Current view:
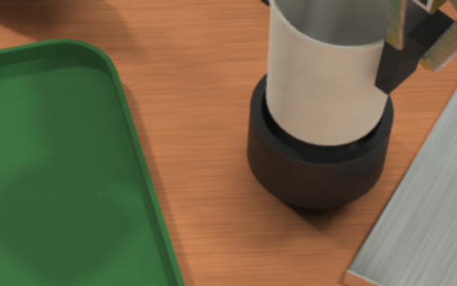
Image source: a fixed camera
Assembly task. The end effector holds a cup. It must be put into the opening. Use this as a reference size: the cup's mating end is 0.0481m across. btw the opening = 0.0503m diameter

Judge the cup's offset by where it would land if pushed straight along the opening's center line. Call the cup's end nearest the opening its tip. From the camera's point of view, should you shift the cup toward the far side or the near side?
The far side
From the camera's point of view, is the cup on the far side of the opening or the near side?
The near side
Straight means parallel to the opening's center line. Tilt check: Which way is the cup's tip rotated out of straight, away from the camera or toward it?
The tip is rotated 4° away from the camera.
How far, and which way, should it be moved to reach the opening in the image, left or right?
0.8 mm left
